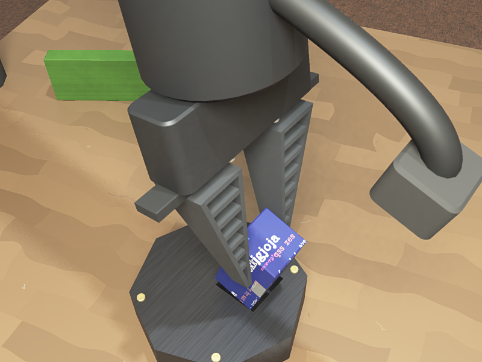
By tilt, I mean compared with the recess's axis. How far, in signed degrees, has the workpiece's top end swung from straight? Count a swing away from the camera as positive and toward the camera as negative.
-13°

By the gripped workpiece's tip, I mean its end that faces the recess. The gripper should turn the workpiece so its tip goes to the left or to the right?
So the tip goes to the right.

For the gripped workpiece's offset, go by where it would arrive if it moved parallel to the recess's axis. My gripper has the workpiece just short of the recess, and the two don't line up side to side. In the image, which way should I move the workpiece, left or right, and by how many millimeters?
Right, 1.7 mm

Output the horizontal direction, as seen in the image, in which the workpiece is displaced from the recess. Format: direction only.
left
